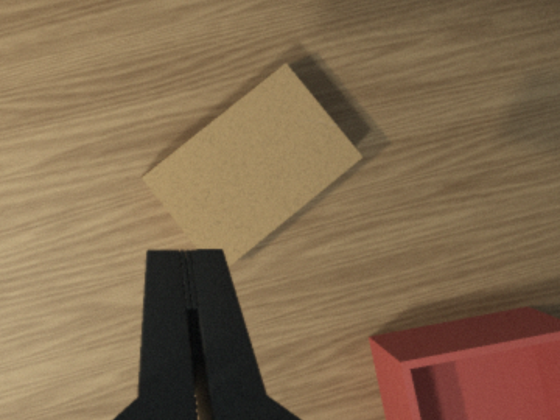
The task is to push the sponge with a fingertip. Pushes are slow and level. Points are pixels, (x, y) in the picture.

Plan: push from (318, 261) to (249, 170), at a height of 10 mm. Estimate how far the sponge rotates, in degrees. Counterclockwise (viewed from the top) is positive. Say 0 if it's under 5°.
0
